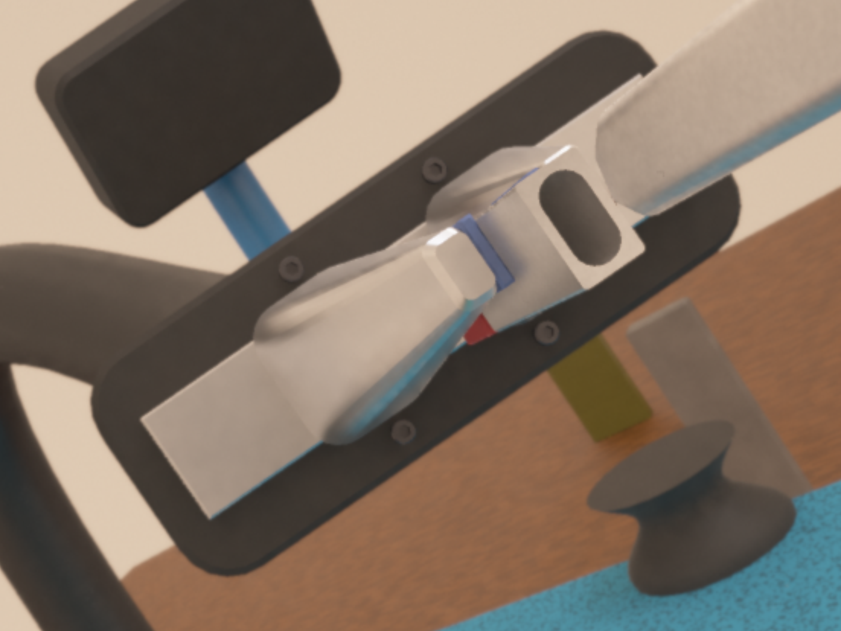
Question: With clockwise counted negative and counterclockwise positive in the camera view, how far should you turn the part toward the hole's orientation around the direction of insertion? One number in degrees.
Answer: +11.4°

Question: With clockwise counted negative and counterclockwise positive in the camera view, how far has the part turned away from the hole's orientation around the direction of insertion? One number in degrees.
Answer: -11.4°

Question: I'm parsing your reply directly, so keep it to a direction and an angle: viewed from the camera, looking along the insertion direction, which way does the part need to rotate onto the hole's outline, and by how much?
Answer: counterclockwise 11.4°

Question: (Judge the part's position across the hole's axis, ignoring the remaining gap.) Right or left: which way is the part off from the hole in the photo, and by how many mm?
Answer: Left, 6.3 mm

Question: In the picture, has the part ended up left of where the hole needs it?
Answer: Yes

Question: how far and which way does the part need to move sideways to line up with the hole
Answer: 6.3 mm right

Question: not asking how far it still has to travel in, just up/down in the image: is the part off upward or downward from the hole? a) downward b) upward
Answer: a

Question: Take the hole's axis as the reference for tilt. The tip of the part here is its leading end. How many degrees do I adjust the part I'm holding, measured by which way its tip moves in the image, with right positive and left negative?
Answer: 2.3°

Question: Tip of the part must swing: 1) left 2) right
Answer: 2
